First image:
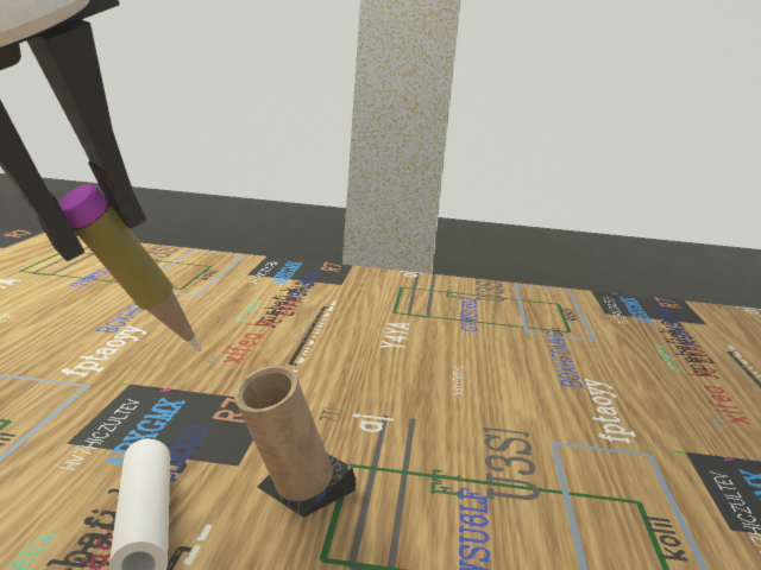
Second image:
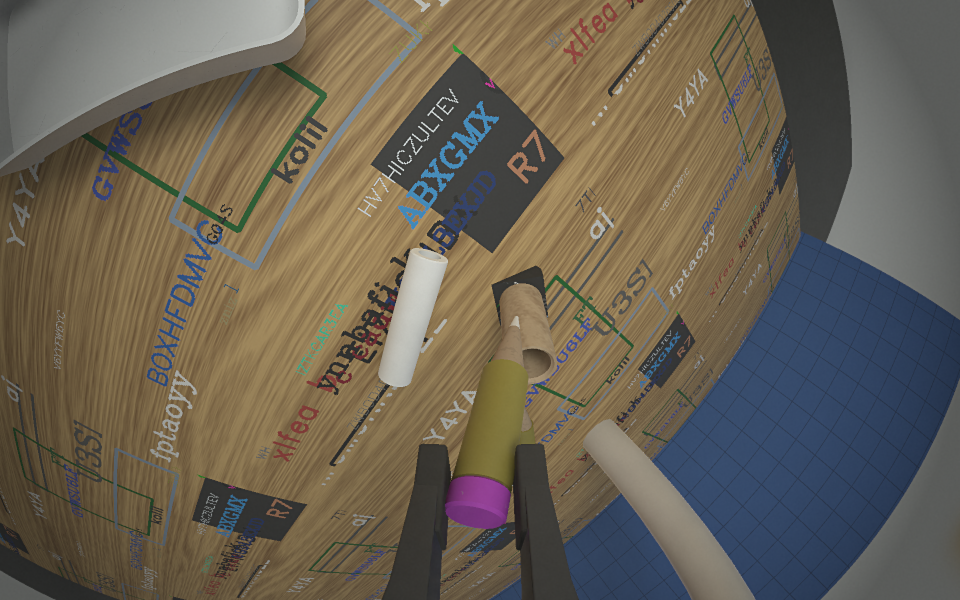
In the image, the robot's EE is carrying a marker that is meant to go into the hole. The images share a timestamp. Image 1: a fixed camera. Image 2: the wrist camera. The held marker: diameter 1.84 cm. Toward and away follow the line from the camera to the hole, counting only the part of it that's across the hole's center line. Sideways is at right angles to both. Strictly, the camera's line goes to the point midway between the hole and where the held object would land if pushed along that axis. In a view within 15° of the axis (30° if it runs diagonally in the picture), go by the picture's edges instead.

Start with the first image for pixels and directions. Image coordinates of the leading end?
x=200, y=350

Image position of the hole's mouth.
x=265, y=387

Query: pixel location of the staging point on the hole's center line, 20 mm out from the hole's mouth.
x=252, y=356

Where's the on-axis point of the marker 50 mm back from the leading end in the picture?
x=143, y=280

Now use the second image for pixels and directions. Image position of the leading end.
x=516, y=317

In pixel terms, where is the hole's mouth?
x=530, y=366

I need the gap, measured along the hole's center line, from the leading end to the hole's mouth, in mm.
9 mm

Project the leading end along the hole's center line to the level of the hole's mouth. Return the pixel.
x=515, y=306

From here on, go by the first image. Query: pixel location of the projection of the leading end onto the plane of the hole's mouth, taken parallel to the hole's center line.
x=206, y=363

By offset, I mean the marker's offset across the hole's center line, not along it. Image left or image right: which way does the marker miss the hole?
Image left

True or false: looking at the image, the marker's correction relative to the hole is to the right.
True

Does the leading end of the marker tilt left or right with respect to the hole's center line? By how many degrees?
right, 10.7°

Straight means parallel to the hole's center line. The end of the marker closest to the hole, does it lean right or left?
It leans right.

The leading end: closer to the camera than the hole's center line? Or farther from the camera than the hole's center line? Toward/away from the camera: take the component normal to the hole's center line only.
farther

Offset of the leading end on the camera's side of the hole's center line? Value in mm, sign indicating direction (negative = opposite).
-38

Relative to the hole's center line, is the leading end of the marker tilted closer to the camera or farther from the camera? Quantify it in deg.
farther, 1.4°
